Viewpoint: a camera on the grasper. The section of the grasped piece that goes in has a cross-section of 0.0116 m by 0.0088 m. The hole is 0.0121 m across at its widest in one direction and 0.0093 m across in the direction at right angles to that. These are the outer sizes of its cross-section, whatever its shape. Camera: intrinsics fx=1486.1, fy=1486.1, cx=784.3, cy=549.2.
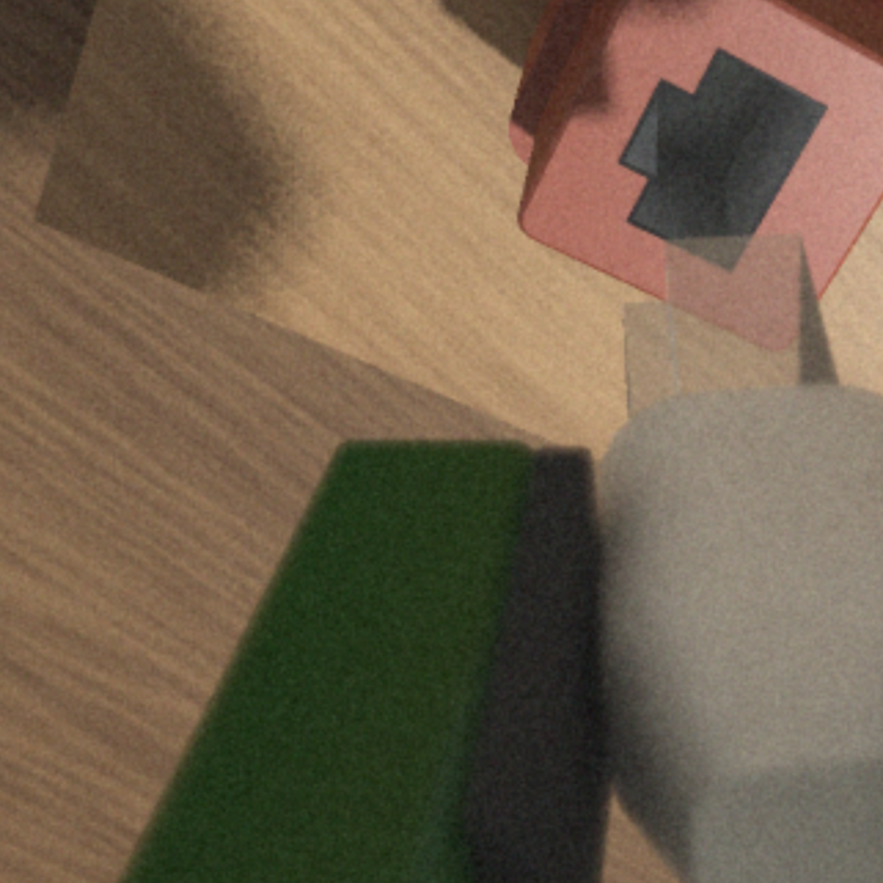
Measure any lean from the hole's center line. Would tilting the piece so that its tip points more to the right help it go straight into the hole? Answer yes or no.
yes
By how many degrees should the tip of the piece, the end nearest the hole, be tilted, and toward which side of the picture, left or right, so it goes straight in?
3° to the right
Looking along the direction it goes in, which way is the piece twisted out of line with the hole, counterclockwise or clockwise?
It's twisted 30° counterclockwise out of line.
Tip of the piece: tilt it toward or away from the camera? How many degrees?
Away, 2°
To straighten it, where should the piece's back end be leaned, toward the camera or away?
It should be leaned toward the camera.
